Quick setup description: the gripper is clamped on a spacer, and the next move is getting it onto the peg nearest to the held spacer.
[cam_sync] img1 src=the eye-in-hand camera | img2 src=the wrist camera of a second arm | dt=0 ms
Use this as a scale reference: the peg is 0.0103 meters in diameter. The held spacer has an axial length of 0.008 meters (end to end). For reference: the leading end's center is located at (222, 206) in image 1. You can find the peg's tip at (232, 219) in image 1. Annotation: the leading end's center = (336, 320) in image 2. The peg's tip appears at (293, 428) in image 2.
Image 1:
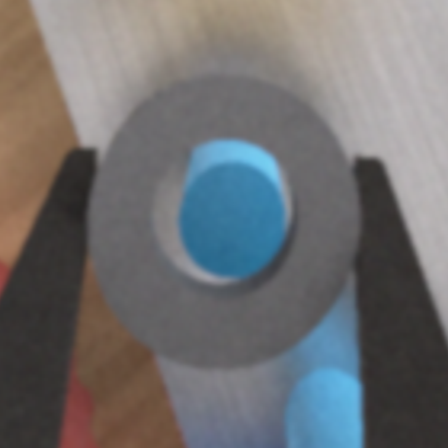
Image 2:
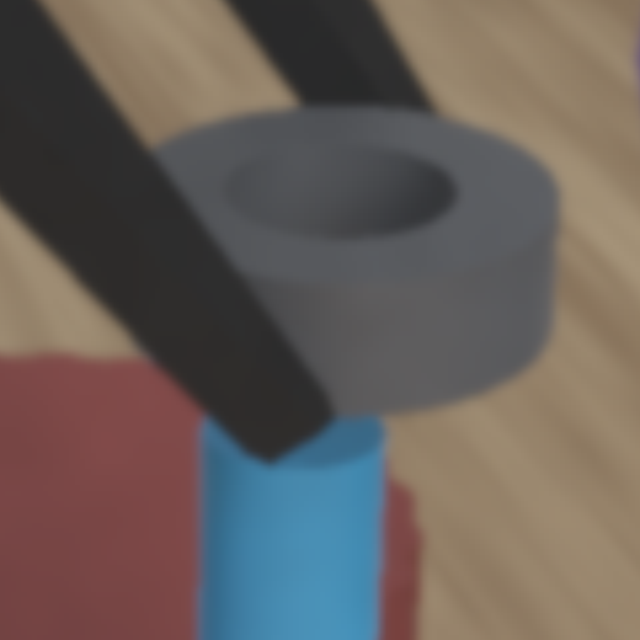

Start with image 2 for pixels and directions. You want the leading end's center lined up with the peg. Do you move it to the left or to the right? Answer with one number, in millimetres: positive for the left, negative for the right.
+2

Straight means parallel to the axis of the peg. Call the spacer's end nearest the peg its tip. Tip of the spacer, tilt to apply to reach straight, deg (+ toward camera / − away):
2°

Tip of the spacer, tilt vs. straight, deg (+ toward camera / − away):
-2°
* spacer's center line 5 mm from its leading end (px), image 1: (223, 214)
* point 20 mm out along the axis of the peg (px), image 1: (232, 255)
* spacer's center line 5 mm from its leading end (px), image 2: (339, 238)
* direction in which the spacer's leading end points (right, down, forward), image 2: [0.03, 0.88, 0.47]
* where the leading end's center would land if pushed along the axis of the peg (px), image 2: (333, 428)
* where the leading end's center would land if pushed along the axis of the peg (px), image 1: (222, 196)
